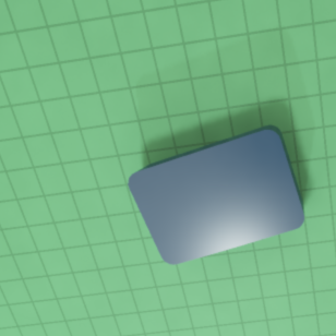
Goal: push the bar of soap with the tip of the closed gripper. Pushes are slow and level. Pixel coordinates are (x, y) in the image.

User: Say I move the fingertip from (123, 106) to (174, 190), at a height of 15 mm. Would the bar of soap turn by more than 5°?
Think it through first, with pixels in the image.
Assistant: In the image, it goes mostly down.
The center of mass is at (221, 195).
The push's line passes left of the center of mass.
Pushing down, left of the center of mass, turns it counterclockwise.
Answer: Yes.
